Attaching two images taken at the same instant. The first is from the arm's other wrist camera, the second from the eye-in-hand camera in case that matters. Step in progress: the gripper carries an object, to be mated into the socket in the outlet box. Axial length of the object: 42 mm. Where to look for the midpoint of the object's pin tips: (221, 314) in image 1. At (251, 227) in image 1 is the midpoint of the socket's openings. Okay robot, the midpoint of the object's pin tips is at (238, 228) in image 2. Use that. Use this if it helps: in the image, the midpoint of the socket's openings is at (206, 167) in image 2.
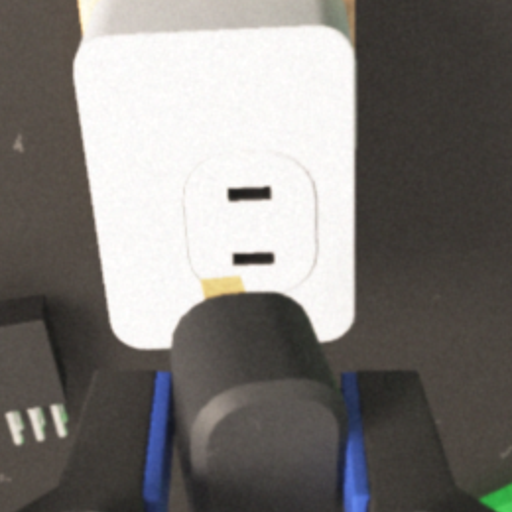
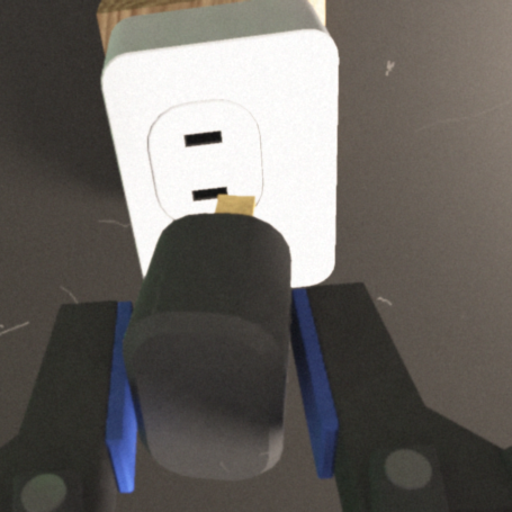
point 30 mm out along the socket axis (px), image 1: (250, 324)
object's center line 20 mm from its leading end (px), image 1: (243, 389)
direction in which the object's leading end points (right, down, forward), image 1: [-0.18, -0.58, 0.79]
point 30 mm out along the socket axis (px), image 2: (213, 252)
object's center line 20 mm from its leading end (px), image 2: (224, 303)
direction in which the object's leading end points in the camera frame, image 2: [0.15, -0.66, 0.74]
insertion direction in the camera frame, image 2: [-0.03, -0.65, 0.76]
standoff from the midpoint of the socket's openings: 25.3 mm
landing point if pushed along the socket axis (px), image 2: (228, 159)
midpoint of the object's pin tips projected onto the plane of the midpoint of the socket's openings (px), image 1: (224, 233)
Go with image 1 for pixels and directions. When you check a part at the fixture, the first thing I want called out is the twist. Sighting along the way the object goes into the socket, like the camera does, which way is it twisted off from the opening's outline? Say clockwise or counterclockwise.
clockwise
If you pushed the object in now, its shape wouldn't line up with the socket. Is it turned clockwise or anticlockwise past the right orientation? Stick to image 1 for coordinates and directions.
It's turned clockwise past it.
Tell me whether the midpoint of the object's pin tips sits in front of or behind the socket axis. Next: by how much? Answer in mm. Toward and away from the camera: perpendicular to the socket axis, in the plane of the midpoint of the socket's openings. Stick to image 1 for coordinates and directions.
1.5 mm behind
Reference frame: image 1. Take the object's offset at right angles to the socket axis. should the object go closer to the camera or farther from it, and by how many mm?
closer to the camera, 1.5 mm
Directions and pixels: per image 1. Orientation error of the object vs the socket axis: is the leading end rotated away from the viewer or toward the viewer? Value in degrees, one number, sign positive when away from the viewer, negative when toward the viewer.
1
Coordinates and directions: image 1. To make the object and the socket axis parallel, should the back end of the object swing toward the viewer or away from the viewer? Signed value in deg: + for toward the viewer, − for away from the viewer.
-1
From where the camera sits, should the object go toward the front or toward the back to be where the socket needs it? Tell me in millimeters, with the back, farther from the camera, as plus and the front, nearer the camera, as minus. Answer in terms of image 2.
+1.1 mm
